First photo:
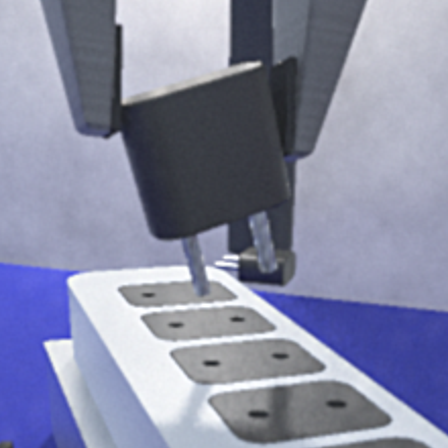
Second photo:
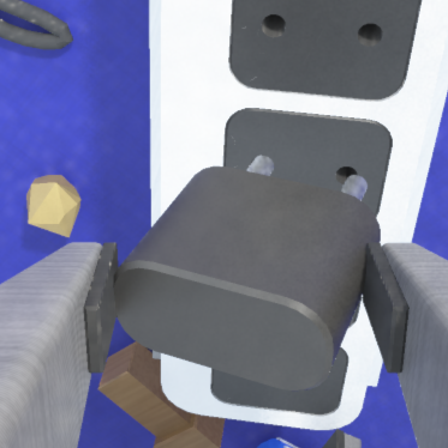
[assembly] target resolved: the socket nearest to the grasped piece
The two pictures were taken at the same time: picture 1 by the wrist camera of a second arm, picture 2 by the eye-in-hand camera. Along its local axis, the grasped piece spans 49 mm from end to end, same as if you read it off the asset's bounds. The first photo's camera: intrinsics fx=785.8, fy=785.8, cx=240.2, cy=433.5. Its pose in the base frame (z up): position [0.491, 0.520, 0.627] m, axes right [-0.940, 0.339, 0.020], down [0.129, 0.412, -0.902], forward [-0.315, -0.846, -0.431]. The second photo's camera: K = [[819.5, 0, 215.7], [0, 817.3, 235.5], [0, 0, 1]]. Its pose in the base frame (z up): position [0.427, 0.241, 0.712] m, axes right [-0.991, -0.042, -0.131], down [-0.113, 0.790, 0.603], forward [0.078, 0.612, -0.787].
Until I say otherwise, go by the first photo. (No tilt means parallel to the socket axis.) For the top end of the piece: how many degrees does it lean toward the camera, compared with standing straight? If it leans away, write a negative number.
+5°
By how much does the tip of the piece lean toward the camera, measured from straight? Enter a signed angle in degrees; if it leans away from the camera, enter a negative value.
-5°
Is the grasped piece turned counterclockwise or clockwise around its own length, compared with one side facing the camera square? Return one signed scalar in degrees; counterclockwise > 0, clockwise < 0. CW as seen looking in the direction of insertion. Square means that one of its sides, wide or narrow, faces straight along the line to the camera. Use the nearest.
18
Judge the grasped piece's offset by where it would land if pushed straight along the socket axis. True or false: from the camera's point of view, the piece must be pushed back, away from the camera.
False
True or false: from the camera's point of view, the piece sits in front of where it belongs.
False
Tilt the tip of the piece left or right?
Left
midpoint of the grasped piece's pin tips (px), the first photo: [237, 282]
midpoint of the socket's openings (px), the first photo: [246, 359]
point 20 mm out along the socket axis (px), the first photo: [248, 283]
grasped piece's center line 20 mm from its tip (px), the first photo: [218, 206]
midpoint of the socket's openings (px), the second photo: [303, 171]
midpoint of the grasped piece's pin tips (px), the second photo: [309, 173]
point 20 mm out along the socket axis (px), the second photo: [299, 223]
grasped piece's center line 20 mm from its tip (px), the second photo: [277, 227]
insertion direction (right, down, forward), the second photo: [0.13, -0.60, 0.79]
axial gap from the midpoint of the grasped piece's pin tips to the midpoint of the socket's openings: 17.5 mm
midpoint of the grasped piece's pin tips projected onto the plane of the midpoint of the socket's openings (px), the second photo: [313, 129]
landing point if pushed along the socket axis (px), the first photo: [235, 346]
